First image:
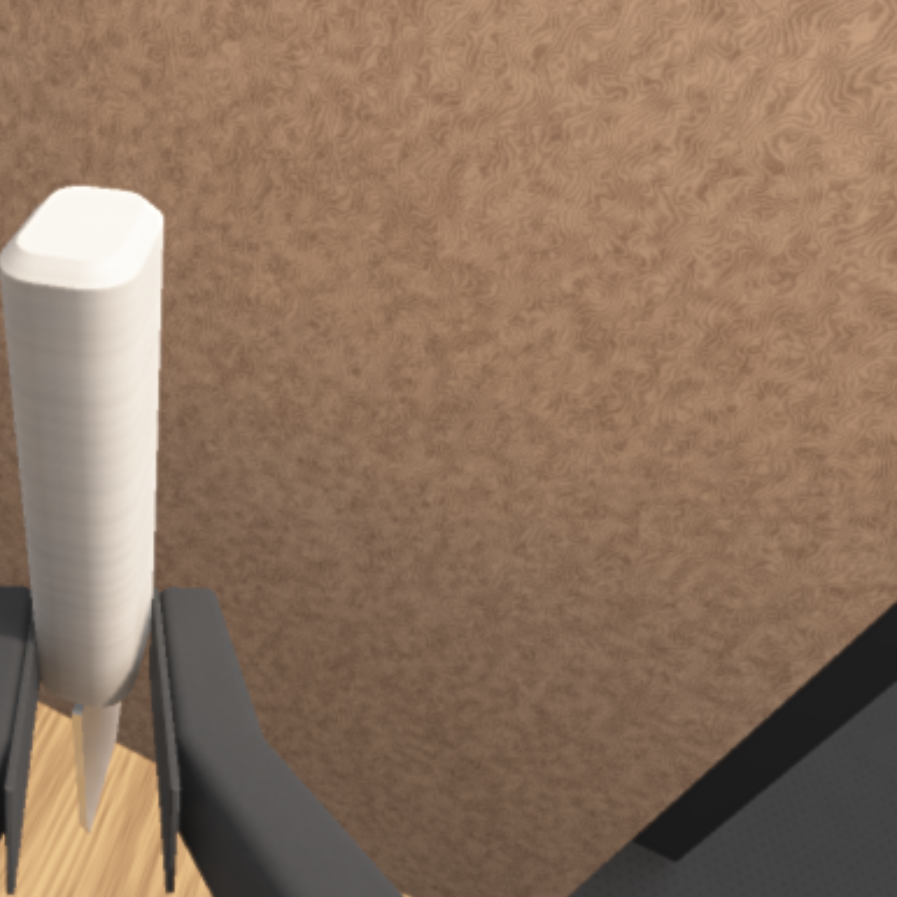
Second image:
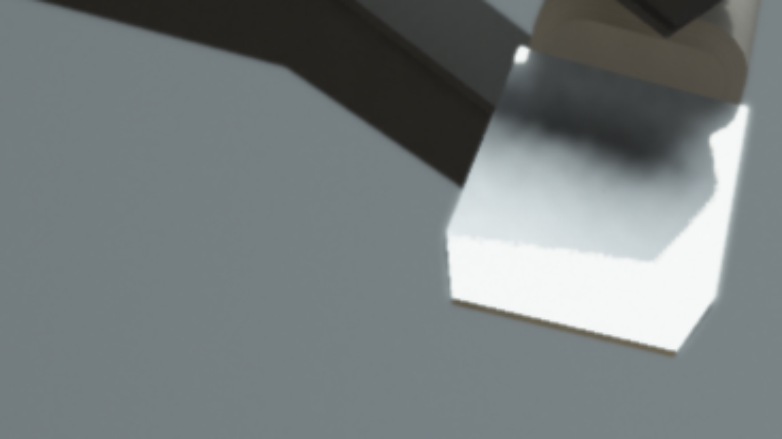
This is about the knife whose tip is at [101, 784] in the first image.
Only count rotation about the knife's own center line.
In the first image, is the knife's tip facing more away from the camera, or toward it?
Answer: away
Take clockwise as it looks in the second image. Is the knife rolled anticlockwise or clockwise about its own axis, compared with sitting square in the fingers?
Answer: anticlockwise
